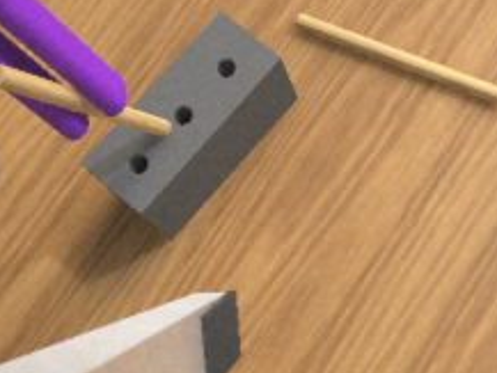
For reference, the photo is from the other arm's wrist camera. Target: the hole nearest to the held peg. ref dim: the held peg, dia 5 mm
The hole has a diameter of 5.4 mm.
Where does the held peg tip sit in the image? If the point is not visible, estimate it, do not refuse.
(162, 128)
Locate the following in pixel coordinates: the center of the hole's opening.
(182, 115)
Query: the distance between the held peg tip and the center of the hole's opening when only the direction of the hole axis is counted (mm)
2
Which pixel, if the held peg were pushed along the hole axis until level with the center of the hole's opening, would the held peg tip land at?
(164, 130)
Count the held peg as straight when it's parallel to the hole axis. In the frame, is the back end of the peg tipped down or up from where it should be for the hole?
down
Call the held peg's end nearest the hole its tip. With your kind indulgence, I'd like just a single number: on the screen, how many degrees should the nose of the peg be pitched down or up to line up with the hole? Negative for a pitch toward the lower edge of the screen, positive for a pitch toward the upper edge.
-13°
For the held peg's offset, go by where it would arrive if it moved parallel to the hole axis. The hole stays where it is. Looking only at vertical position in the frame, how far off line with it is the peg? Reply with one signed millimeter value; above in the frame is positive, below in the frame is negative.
-4 mm
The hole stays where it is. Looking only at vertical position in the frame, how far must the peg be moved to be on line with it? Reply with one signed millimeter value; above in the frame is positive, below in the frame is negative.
+4 mm
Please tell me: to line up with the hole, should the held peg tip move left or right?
Right
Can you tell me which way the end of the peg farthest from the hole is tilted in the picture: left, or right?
Left
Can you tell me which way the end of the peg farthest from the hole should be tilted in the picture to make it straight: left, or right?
Right
